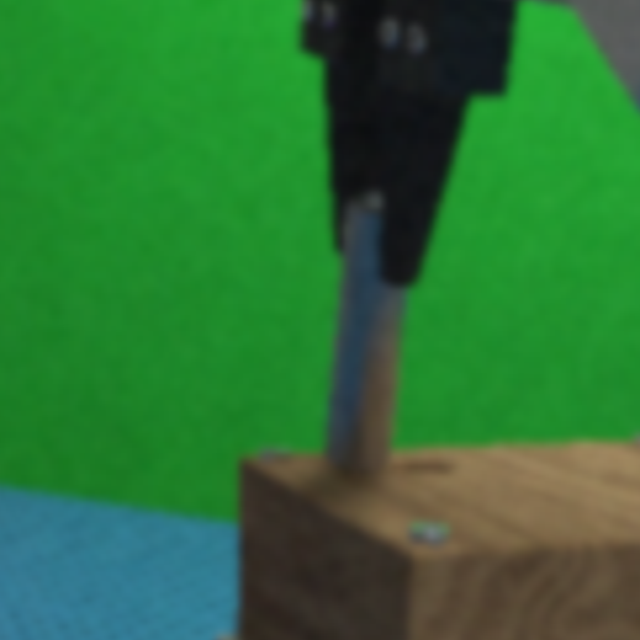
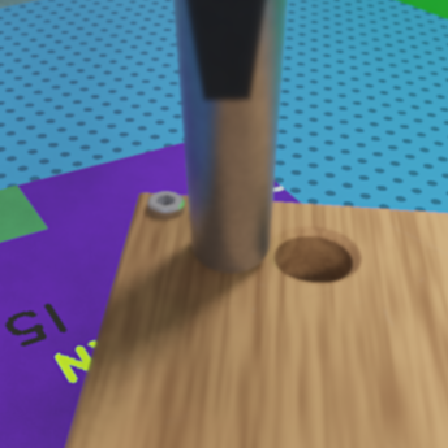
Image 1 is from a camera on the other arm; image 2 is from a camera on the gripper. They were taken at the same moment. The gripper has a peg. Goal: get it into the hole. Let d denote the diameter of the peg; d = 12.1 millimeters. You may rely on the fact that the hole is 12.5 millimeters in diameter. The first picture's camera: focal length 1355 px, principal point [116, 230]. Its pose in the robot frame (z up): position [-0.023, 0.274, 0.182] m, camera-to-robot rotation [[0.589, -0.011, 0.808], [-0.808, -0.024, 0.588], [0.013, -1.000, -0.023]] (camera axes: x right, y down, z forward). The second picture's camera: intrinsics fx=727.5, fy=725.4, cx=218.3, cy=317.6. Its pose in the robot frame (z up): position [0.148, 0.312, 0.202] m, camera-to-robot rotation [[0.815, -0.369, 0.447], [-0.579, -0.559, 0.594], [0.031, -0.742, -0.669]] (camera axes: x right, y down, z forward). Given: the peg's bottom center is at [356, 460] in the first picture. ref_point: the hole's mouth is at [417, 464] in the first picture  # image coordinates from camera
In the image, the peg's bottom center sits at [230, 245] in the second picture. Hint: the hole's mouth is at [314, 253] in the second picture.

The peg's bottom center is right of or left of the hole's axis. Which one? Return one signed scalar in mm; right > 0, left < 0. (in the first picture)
-11

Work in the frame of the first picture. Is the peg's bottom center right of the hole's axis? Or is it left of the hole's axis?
left

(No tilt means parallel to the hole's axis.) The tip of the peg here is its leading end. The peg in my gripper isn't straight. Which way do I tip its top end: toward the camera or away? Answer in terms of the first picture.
Away from the camera.

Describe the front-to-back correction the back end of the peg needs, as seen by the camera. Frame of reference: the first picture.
Leaning away from the camera

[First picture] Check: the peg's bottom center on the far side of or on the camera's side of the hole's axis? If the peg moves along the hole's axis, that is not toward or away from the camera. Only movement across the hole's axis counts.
camera's side

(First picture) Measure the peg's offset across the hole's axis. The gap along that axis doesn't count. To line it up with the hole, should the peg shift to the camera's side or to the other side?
the other side

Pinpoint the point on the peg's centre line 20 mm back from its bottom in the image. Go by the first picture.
[366, 357]

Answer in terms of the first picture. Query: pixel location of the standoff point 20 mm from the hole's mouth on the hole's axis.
[419, 356]

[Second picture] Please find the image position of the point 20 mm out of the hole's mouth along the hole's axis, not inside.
[331, 137]

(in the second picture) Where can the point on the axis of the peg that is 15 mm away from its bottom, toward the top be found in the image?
[230, 176]

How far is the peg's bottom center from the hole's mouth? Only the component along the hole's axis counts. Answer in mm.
1 mm

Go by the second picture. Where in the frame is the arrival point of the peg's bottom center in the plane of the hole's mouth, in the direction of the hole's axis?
[230, 252]

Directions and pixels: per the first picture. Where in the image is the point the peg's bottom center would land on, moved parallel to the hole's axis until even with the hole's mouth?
[356, 468]
